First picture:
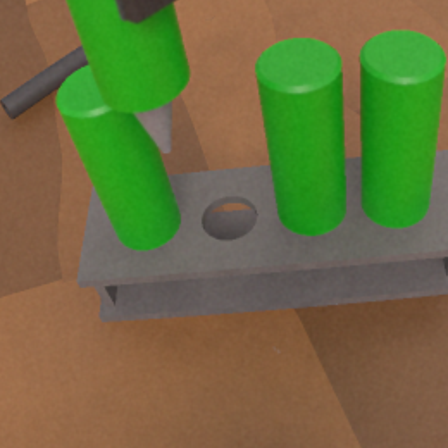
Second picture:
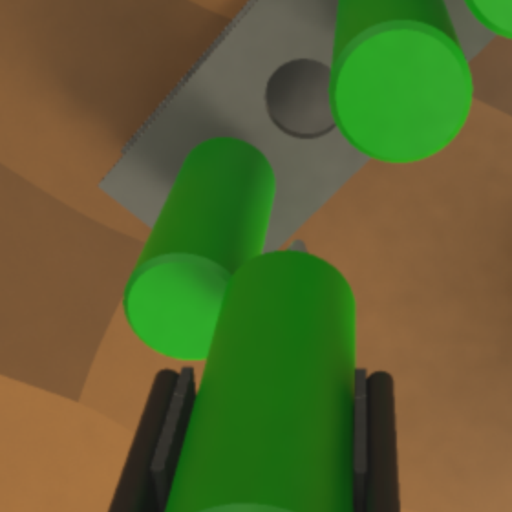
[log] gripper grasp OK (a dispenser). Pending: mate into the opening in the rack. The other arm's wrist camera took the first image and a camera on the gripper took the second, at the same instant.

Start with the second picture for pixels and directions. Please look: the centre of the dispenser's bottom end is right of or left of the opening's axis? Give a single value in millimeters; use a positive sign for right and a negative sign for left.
2.9
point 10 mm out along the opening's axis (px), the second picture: (302, 116)
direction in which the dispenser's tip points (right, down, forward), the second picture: [0.00, -0.54, 0.84]
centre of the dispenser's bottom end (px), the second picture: (298, 245)
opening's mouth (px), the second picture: (305, 99)
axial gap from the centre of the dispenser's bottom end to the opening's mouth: 39.1 mm
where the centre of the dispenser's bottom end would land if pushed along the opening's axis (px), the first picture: (198, 246)
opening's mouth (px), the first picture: (229, 217)
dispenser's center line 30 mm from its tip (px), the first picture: (134, 48)
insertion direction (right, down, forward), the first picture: [0.09, 0.59, 0.80]
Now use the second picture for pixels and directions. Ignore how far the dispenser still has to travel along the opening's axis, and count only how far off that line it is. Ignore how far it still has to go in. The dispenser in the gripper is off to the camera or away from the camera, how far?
Away from the camera, 12.4 mm.
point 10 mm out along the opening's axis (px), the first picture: (223, 195)
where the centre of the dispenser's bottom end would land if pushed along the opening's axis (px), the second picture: (310, 160)
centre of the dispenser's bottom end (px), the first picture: (166, 149)
